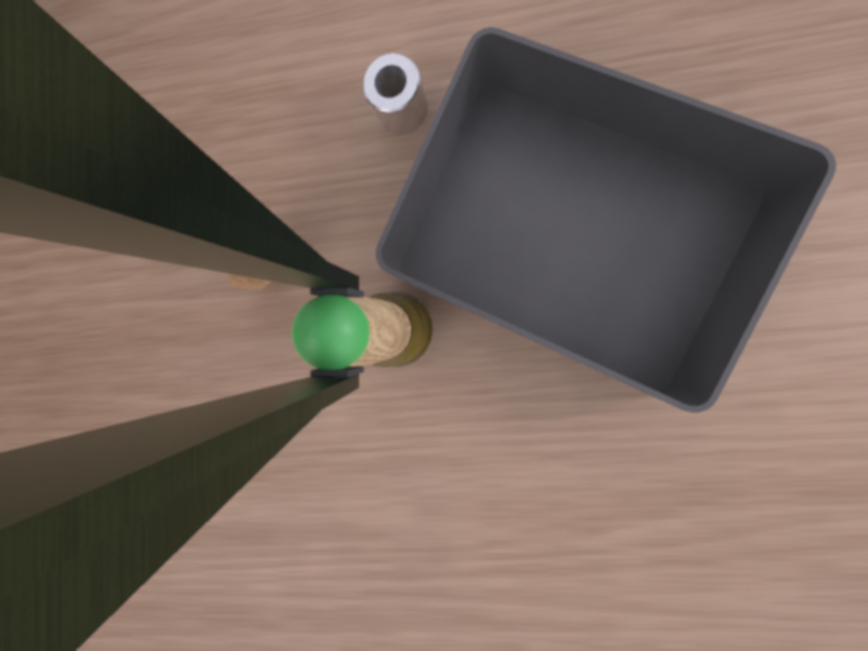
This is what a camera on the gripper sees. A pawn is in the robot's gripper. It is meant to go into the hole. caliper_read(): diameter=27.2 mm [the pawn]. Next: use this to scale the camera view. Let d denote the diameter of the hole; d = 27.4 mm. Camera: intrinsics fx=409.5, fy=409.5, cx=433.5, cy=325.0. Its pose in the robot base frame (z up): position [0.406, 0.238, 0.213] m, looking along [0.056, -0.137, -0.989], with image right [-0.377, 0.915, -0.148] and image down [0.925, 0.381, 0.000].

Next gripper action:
It's lined up and straight, so slide it straight in.

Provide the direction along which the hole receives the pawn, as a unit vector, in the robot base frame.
[0.00, 0.00, -1.00]

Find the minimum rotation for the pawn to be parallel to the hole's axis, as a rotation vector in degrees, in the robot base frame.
[0, 0, 0]

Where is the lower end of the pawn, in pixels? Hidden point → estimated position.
(382, 330)

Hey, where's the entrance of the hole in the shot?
(384, 329)

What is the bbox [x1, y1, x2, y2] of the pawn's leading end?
[356, 302, 410, 358]

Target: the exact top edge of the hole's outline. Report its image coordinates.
(383, 301)

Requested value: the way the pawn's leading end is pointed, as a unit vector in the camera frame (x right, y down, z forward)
[0.15, 0.00, 0.99]

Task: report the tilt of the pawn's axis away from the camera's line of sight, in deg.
16°

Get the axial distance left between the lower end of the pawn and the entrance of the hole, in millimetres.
2.5 mm

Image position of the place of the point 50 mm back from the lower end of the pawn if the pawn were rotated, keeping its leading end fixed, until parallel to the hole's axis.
(344, 331)

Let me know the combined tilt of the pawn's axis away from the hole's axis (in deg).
0°
